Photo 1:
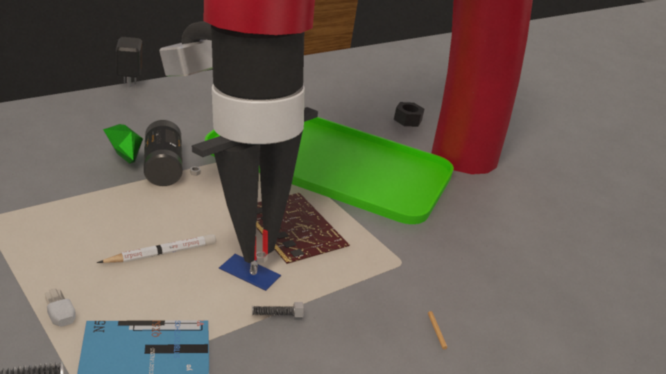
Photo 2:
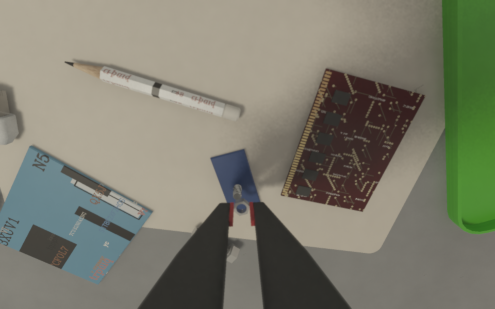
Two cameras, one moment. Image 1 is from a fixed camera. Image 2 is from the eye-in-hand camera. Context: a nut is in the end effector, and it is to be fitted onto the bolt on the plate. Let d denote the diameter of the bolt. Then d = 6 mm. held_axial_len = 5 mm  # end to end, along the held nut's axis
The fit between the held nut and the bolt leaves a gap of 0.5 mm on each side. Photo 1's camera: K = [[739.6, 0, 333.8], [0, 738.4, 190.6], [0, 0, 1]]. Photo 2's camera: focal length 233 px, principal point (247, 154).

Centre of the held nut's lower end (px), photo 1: (260, 259)
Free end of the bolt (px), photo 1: (254, 262)
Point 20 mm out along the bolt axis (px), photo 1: (256, 243)
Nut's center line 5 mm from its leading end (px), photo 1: (260, 254)
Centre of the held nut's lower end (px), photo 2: (241, 205)
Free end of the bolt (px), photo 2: (237, 196)
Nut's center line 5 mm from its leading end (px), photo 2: (241, 208)
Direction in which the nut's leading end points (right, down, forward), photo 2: [-0.03, -0.27, 0.96]
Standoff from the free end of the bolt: 0.004 m
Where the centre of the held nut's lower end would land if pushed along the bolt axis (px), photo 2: (241, 201)
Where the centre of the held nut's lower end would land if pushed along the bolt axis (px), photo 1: (260, 263)
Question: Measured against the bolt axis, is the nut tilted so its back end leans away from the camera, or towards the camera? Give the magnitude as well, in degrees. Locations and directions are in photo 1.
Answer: Away, 6°
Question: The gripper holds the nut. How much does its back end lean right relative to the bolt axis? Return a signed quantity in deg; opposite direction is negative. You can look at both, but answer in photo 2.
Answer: 0
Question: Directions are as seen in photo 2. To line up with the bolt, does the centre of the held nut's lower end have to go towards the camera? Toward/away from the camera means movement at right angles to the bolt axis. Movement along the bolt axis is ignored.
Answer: Yes
